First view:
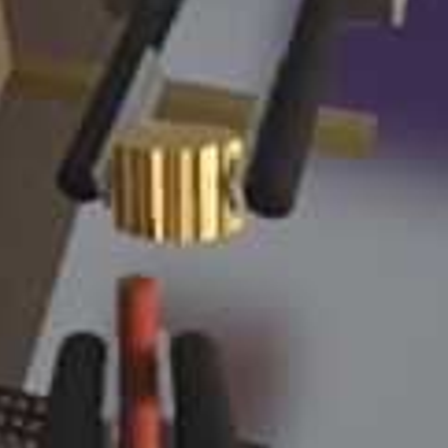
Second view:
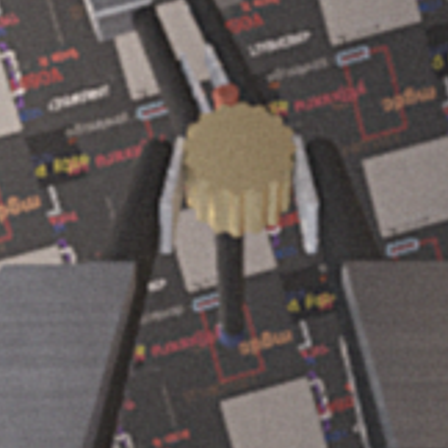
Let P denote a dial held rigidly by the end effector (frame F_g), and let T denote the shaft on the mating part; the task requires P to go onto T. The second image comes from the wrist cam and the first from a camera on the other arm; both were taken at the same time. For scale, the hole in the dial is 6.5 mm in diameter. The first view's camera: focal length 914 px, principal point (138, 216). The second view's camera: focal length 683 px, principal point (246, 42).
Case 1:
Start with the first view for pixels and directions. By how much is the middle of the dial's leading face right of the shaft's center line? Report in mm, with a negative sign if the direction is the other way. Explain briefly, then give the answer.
Leading end at (177, 221), shaft at (135, 280)
Gap along the axis ≈ 0.1 mm
Pushed straight on, it lands at (177, 222)
Its miss has a component of 43.1 px right
Scale that way ≈ 5.79 px/mm
Offset = 43.1 / 5.79 = 7.4 mm
=> 7.4

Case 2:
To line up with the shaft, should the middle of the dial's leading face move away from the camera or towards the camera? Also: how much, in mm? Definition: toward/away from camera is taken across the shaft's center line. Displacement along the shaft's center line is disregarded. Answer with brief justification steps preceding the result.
The first view: leading end at (177, 221), shaft at (135, 280)
The second view: leading end at (239, 189), shaft at (226, 91)
Let g be the gap along the axis, d the offset away from the first view's camera, and s the offset to the right in the first view
s ≈ 7.4 mm
In the first view it looks 10.9 mm out along the axis: 0.93 g + 0.37 d - 0.01 s = 10.9
In the second view it looks -22.7 mm out along the axis: 0.66 g - 0.71 d - 0.24 s = -22.7
Solving: g = 0.1 mm, d = 29.5 mm
=> 29.5 mm towards
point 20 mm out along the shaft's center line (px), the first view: (131, 157)
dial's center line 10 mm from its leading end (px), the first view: (176, 169)
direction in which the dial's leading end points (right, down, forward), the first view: [0.03, 0.95, 0.30]
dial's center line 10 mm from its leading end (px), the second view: (239, 163)
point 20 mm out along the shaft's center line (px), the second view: (225, 36)
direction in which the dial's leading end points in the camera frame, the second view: [-0.01, 0.71, 0.70]
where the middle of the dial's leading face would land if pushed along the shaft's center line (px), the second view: (239, 189)
